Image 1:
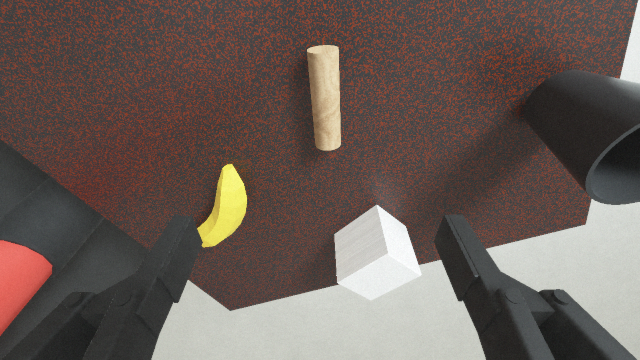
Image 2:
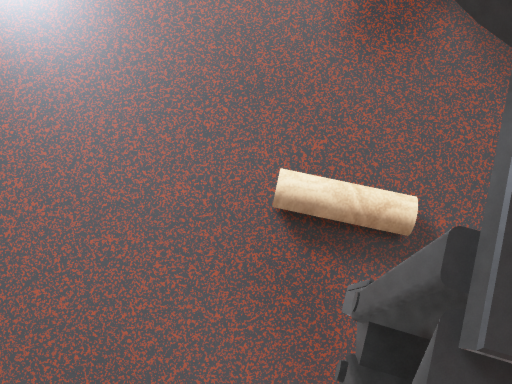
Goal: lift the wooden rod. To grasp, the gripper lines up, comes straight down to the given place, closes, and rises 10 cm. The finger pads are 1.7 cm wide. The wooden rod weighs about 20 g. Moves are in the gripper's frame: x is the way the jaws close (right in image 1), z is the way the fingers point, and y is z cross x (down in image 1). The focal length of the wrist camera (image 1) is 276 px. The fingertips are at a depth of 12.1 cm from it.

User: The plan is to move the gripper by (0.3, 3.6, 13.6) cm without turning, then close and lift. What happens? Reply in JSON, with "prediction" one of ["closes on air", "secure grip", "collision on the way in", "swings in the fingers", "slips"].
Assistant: {"prediction": "secure grip"}

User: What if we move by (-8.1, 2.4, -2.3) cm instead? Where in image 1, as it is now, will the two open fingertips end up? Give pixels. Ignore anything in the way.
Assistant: (5, 309) and (252, 307)

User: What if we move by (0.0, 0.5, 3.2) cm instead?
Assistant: (220, 190) and (415, 189)
